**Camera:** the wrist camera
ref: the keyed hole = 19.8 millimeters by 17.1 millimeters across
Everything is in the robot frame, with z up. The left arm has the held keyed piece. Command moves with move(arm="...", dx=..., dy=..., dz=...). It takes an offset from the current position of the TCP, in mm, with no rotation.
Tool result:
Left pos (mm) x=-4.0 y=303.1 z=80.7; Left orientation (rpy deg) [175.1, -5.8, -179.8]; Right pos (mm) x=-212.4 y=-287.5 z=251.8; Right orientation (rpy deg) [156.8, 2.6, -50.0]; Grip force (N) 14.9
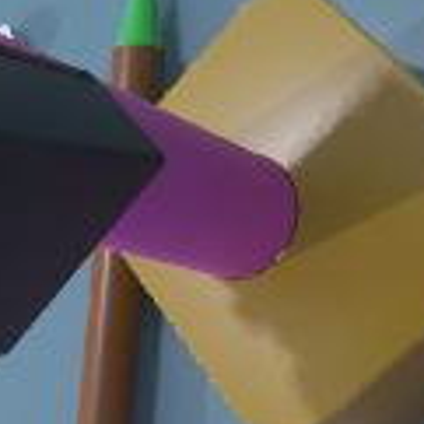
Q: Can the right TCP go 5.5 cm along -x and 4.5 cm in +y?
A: move(arm="right", dx=-55.0, dy=45.0, dz=0.0)
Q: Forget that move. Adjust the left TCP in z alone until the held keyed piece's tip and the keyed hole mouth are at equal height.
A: move(arm="left", dx=0.0, dy=0.0, dz=-0.4)
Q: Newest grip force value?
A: 14.9 N
